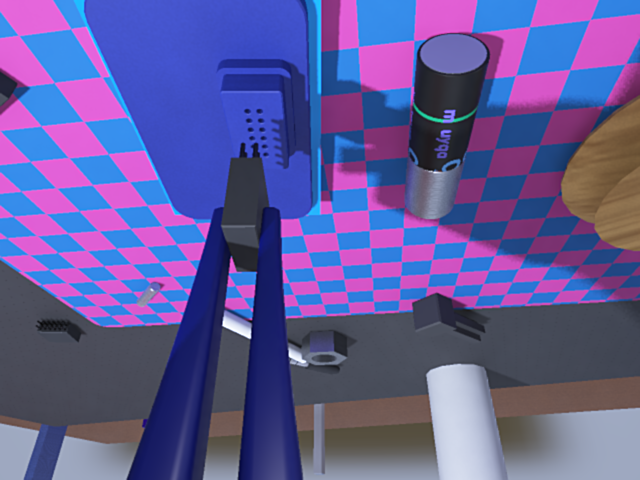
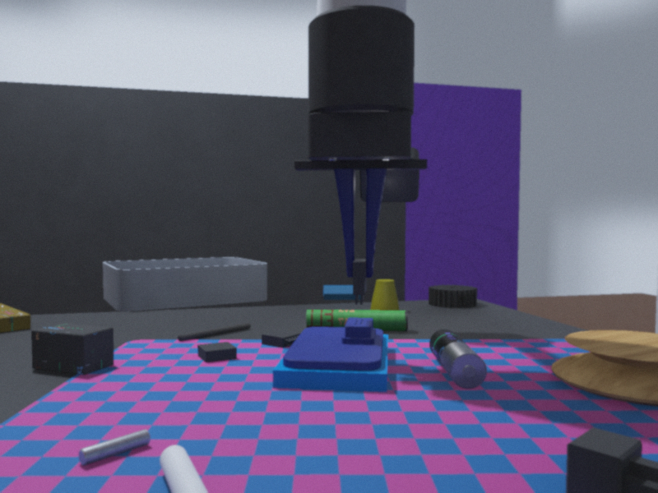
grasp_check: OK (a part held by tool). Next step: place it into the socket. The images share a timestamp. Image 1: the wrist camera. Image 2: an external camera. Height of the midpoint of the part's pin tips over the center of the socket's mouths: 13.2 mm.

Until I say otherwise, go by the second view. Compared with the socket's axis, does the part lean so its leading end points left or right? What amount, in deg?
0°

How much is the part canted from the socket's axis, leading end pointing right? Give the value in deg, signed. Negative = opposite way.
0
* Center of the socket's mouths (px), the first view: (257, 134)
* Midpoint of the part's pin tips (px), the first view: (253, 166)
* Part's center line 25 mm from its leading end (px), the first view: (246, 239)
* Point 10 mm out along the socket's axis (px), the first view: (254, 158)
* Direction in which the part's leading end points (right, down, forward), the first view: [-0.01, -0.84, 0.55]
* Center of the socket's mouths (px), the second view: (359, 321)
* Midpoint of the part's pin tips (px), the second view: (359, 302)
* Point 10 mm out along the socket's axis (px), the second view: (359, 307)
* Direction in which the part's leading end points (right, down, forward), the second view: [-0.01, 1.00, 0.06]
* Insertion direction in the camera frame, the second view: [0.00, 1.00, 0.06]
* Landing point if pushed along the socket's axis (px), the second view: (359, 321)
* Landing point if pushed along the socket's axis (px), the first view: (257, 134)

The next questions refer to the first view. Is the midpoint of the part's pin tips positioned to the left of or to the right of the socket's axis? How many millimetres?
0.0 mm

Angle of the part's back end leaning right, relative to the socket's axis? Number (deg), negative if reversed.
0

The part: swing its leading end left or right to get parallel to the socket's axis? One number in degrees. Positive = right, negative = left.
0
